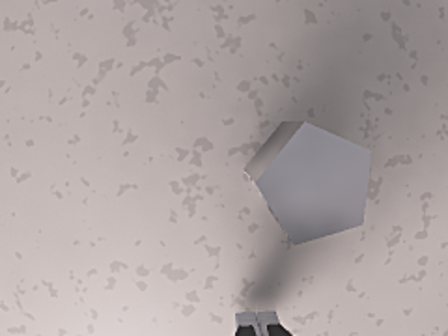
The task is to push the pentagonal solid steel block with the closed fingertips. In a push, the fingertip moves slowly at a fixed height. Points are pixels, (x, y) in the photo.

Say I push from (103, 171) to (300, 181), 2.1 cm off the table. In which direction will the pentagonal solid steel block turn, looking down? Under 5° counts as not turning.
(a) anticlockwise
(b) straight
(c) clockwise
b
